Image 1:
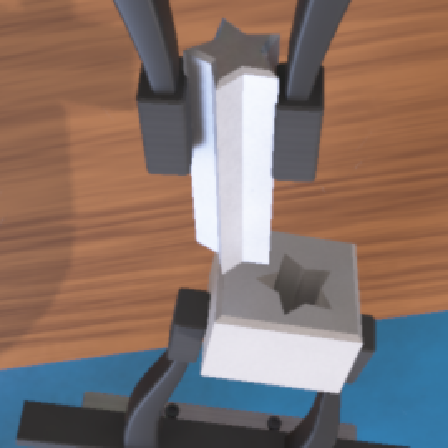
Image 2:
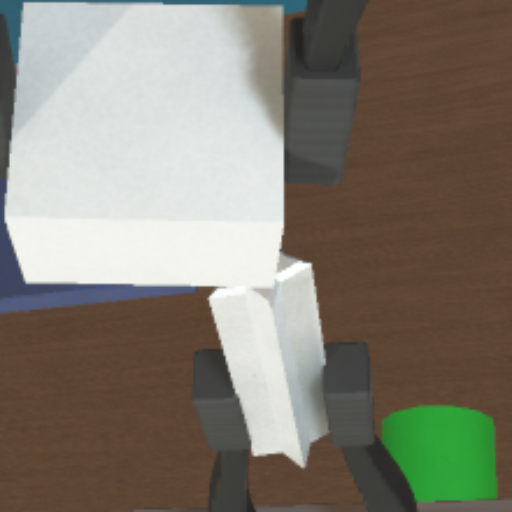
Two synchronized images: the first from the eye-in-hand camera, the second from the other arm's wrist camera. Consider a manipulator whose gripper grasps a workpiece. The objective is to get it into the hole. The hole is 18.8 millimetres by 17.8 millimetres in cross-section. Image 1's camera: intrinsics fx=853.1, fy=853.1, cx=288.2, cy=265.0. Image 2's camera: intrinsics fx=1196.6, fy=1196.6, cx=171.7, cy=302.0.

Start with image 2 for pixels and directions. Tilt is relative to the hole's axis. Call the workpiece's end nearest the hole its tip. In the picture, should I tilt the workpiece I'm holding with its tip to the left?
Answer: No

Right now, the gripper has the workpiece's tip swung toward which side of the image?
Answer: Left

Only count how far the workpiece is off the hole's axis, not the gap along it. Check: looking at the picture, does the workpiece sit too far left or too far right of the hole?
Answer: Too far right

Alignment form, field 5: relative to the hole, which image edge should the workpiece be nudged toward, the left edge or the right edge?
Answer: Left edge

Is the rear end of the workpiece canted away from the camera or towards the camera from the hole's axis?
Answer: Towards

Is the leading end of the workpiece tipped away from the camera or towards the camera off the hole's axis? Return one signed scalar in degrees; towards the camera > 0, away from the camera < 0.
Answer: -11

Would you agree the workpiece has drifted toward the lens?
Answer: Yes

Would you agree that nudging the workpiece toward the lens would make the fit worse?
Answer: Yes
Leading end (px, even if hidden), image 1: [237, 245]
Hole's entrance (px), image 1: [297, 285]
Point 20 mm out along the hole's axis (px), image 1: [319, 223]
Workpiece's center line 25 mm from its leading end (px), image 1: [236, 170]
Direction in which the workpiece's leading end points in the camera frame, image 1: [-0.05, 0.53, 0.85]
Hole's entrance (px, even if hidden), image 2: [141, 200]
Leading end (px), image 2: [254, 264]
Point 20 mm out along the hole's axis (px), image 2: [146, 259]
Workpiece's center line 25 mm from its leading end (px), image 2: [272, 351]
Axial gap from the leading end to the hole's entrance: 13.3 mm
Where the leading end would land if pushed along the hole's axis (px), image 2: [259, 225]
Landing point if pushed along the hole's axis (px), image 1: [226, 286]
